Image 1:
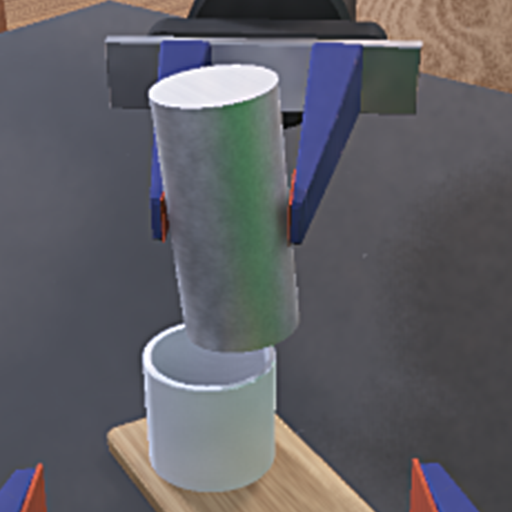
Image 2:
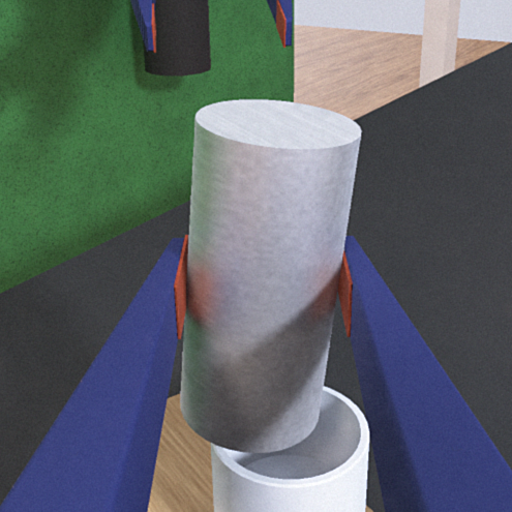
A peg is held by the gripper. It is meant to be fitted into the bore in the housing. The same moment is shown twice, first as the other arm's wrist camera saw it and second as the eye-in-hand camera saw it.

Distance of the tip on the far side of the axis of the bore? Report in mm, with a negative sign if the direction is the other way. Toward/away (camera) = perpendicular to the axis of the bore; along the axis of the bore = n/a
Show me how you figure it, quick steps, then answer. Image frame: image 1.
Image 1: tip at (242, 323), bore at (209, 353)
Image 2: tip at (250, 403), bore at (289, 427)
Let g be the gap along the axis, d the offset away from image 1's camera, and s the offset to the right in image 1
s ≈ 9.4 mm
In image 1 it looks 8.2 mm out along the axis: 0.85 g + 0.53 d - 0.01 s = 8.2
In image 2 it looks 5.1 mm out along the axis: 0.77 g - 0.63 d - 0.1 s = 5.1
Solving: g = 8.9 mm, d = 1.3 mm
=> 1.3
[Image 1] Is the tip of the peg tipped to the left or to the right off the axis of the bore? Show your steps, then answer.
Tip at (242, 323)
50 mm back along its center line: (221, 152)
If it were straight, that would be at (241, 152)
The difference has a component of 19.6 px to the left
At about 3.93 px/mm, that's 19.6 / 3.93 = 5.0 mm
Its top leans asin(5.0 / 50) = 6° that way, so its tip points to the right
=> right
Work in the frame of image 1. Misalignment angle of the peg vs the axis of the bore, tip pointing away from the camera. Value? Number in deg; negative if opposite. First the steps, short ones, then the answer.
If it were straight, the peg would be seen about 60° from end-on
It's seen about 61° from end-on
Its top leans 61 - 60 = 1° further from the camera, so its tip points nearer to the camera
=> -1
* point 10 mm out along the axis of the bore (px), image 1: (208, 323)
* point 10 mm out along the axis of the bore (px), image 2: (289, 392)
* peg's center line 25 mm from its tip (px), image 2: (259, 310)
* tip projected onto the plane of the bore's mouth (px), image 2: (250, 434)
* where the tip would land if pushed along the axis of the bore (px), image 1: (242, 350)
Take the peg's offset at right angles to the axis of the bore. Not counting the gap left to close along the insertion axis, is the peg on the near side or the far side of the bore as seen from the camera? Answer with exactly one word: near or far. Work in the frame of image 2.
near
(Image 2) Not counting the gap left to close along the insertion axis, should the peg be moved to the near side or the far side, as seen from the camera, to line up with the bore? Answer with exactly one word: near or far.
far
